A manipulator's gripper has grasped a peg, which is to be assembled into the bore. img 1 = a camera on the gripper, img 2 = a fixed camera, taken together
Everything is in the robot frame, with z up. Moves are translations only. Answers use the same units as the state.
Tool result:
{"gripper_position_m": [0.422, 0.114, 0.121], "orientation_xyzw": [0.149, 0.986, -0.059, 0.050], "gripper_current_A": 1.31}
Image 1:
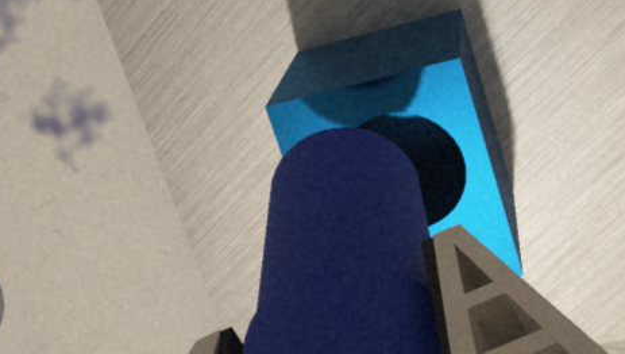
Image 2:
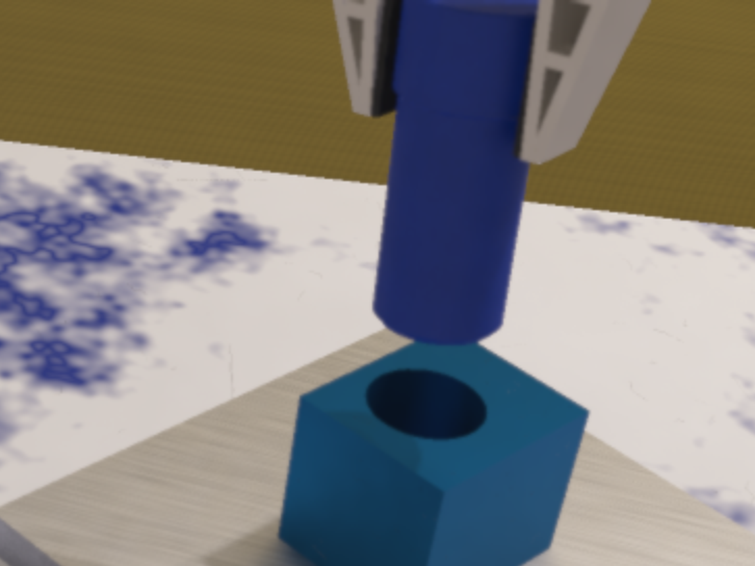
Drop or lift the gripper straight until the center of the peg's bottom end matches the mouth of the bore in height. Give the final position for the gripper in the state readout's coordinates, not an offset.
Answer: [0.422, 0.114, 0.093]

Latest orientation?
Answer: [0.149, 0.986, -0.059, 0.050]

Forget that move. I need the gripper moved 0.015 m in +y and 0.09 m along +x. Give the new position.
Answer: [0.512, 0.129, 0.121]
